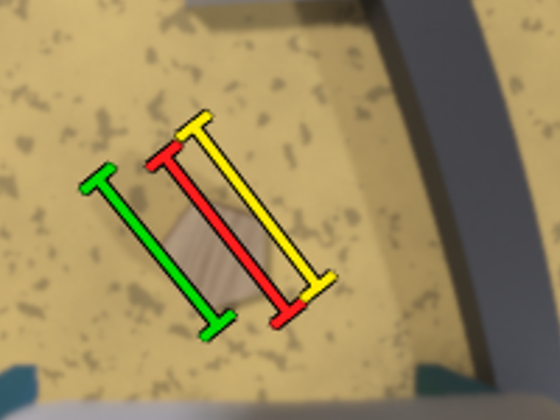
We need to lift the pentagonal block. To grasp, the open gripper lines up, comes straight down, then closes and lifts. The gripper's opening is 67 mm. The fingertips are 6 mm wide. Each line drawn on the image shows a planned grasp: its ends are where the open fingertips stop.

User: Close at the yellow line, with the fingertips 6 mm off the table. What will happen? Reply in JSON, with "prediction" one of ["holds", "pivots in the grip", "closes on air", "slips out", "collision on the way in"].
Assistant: {"prediction": "slips out"}
